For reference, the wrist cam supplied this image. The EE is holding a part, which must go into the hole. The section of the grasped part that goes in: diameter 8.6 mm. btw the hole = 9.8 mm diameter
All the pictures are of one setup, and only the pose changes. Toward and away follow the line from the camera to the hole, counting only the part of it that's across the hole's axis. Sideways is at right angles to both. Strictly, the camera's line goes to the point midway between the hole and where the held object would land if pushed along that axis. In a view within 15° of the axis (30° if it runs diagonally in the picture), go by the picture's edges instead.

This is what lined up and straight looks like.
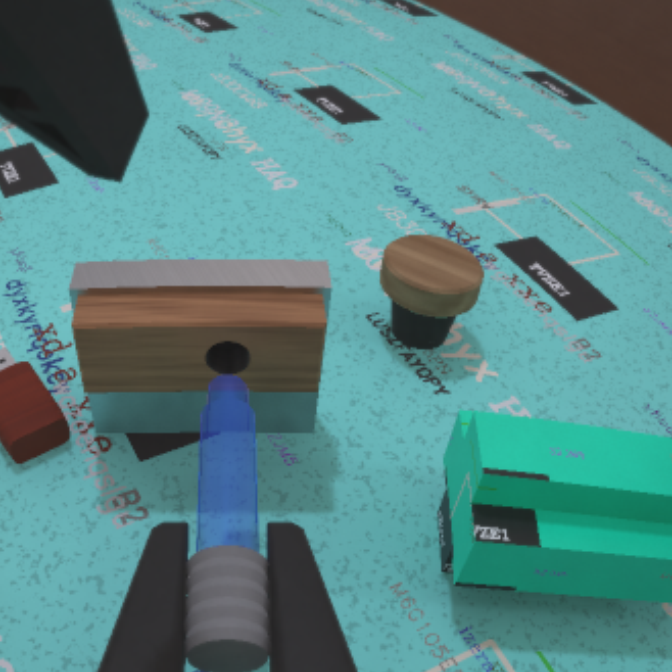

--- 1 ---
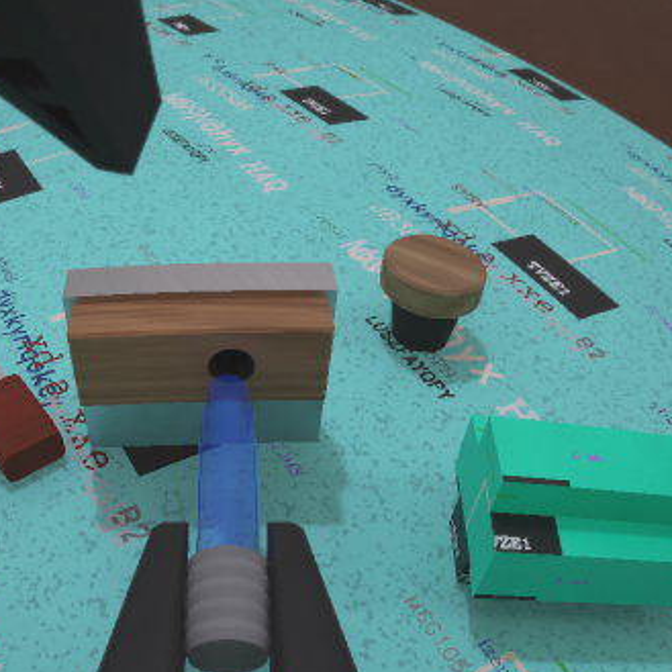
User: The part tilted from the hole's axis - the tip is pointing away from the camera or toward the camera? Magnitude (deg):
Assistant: toward, 0.5 degrees

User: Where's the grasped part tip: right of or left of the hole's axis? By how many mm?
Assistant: left, 1.0 mm

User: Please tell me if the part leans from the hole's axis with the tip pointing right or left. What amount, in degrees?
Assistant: right, 2.0 degrees

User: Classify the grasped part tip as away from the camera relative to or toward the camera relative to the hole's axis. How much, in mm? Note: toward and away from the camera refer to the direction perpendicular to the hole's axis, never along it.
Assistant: away, 4.1 mm

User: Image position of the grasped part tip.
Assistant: [227, 388]

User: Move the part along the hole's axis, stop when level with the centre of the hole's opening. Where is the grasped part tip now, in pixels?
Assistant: [227, 380]

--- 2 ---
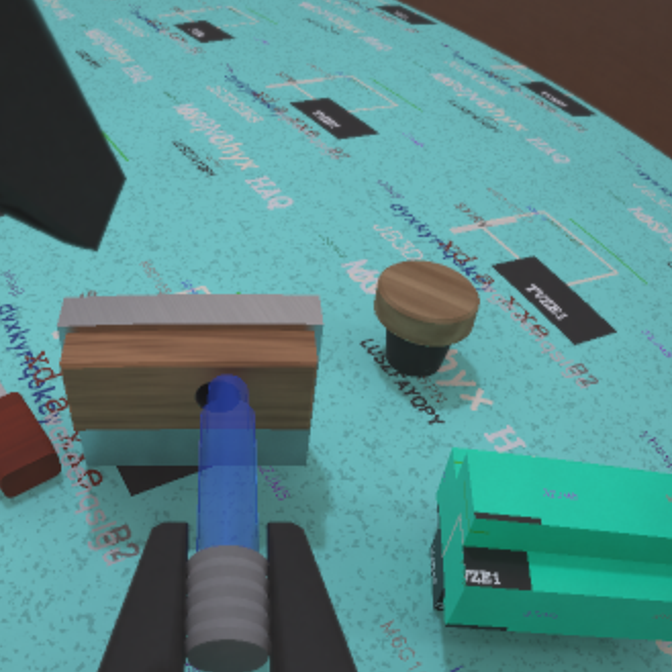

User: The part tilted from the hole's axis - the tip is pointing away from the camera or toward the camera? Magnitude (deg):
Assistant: 0.0 degrees

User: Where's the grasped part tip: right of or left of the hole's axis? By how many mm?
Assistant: right, 2.1 mm

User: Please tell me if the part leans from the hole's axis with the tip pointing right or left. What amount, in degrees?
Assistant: 0.0 degrees

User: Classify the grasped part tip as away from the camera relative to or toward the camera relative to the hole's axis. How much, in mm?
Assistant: toward, 4.5 mm

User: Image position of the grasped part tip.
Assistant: [227, 388]

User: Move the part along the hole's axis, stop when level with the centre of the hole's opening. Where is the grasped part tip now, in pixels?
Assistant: [227, 382]

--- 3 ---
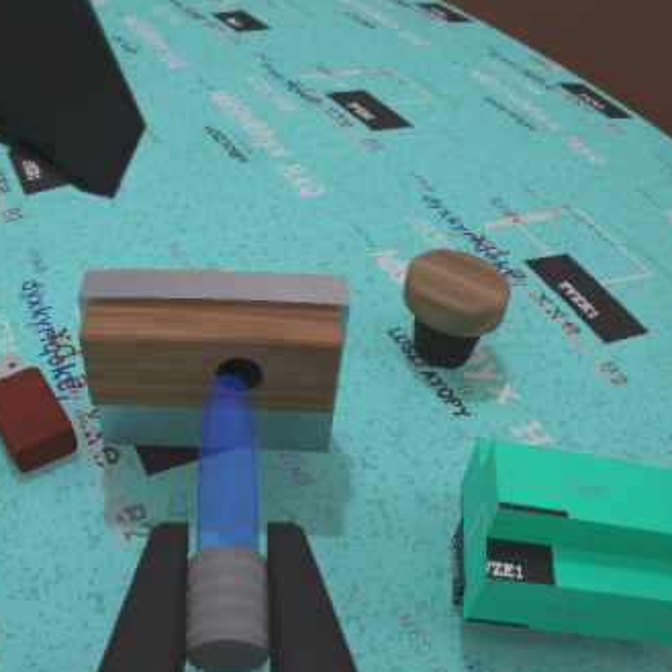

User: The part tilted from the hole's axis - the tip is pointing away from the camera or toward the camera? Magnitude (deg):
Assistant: away, 0.2 degrees

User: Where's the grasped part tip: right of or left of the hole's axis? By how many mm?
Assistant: left, 2.3 mm

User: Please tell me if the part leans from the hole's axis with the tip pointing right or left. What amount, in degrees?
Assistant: left, 2.8 degrees

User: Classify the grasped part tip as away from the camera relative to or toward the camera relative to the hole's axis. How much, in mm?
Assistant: away, 1.9 mm

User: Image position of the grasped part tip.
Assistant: [227, 388]

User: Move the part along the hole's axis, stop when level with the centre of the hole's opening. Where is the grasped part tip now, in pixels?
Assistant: [228, 380]

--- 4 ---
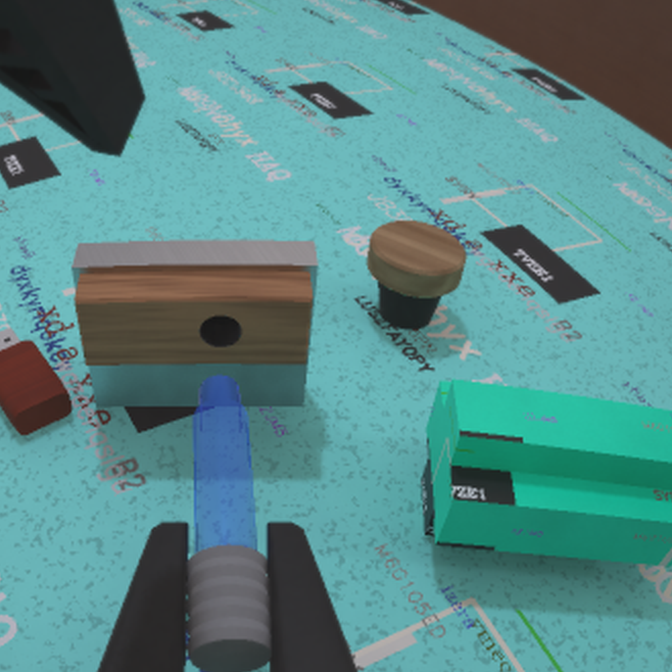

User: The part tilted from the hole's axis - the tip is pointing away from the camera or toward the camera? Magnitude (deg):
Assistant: away, 0.3 degrees

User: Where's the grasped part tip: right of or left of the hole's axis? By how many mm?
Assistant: left, 0.1 mm

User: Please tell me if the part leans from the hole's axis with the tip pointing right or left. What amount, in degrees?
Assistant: left, 2.2 degrees

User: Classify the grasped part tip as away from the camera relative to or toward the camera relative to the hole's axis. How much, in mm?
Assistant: toward, 2.9 mm

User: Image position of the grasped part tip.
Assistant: [219, 388]

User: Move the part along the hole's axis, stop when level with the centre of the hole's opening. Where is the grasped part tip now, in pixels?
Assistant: [220, 322]

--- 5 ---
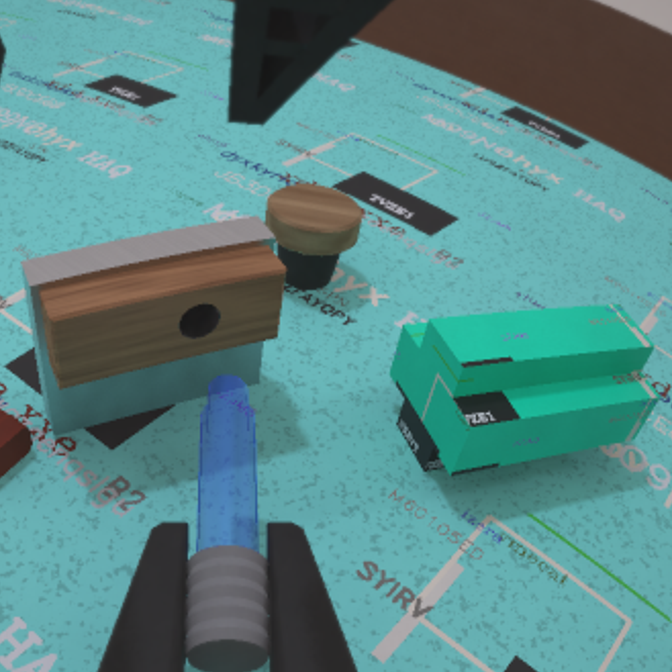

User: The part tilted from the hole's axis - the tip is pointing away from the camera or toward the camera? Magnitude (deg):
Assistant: away, 9.1 degrees

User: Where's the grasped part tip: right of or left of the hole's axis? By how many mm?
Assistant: left, 2.2 mm

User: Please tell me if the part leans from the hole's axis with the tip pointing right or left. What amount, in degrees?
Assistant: right, 20.4 degrees

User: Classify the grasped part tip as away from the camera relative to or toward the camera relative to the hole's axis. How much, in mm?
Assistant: away, 2.0 mm

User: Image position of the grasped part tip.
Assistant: [227, 388]

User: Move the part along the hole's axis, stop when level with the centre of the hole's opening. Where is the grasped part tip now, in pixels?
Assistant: [194, 331]

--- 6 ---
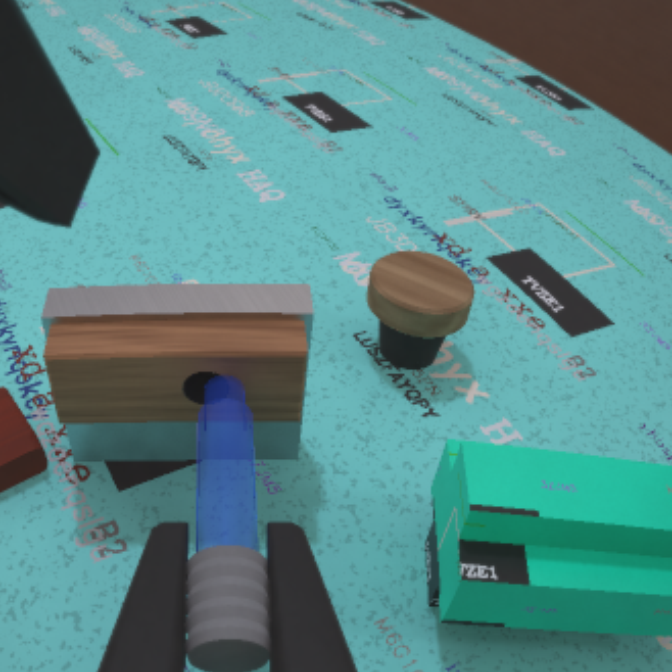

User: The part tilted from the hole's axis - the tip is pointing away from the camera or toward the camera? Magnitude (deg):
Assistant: away, 0.1 degrees

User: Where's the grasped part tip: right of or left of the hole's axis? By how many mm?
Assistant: right, 4.1 mm

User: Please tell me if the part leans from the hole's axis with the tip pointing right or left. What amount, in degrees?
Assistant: left, 0.5 degrees

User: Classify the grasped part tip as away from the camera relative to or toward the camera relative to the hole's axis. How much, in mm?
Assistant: toward, 0.2 mm

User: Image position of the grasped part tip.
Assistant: [224, 388]

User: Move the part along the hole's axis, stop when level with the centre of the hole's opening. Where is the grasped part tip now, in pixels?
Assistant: [224, 388]

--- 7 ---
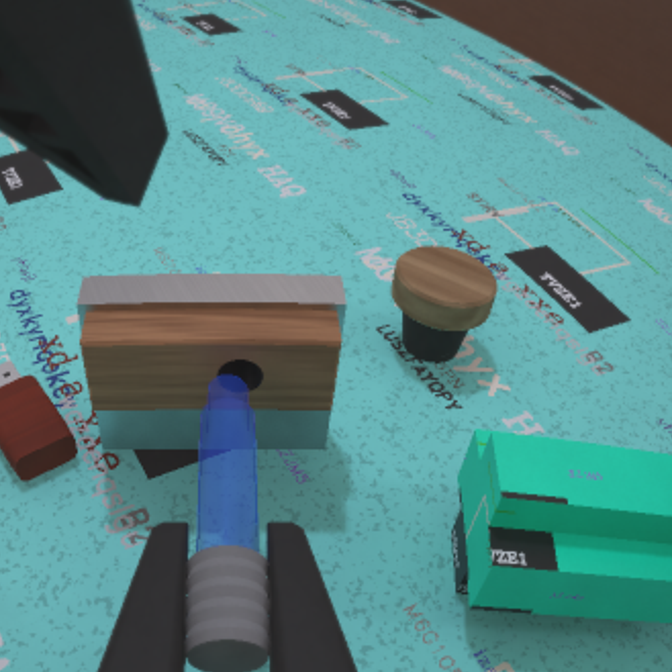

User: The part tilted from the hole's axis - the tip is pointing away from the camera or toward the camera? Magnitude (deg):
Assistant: 0.0 degrees

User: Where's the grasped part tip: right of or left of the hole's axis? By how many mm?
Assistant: left, 2.7 mm

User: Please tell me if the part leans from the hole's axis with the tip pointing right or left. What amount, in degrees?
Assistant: 0.0 degrees

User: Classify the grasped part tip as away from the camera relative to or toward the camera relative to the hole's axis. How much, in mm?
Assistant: 0.0 mm

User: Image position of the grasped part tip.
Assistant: [227, 388]

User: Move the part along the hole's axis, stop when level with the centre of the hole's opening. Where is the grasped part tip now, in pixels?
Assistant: [227, 376]
